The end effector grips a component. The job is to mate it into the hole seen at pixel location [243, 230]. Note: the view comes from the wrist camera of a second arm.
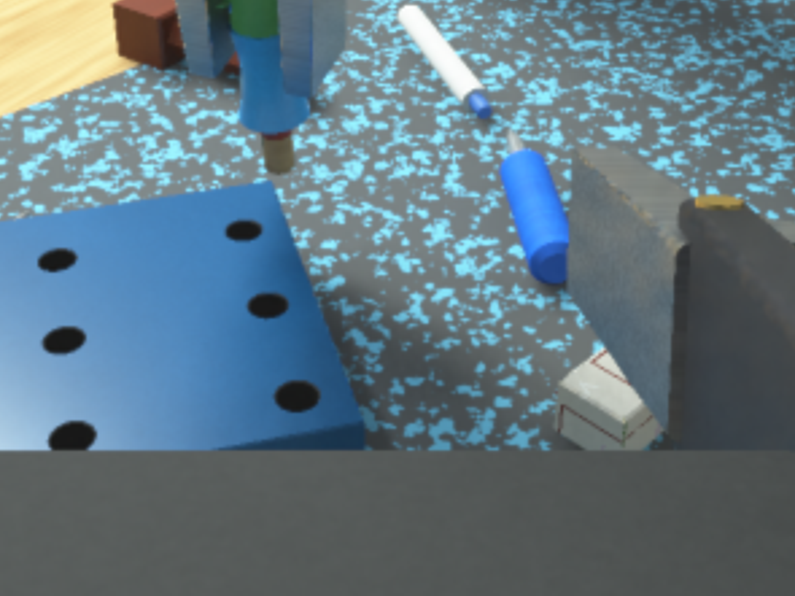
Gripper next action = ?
Swing the component's rear end 3° right and 3° farther from the camera, pivoting on its lower end. Move the component 9 mm left and 16 mm closer to the camera. Then guide it straight in.

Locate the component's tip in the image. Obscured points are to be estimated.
(279, 165)

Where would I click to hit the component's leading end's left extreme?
(264, 167)

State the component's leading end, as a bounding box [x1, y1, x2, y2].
[264, 156, 295, 175]

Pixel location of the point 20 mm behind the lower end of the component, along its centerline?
(272, 93)

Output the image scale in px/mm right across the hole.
4.4

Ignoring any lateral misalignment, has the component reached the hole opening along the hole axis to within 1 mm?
no

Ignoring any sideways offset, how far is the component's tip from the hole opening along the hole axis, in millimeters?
6 mm

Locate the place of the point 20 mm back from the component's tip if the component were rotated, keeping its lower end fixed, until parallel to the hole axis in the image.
(276, 91)

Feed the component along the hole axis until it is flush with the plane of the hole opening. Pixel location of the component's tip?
(280, 188)
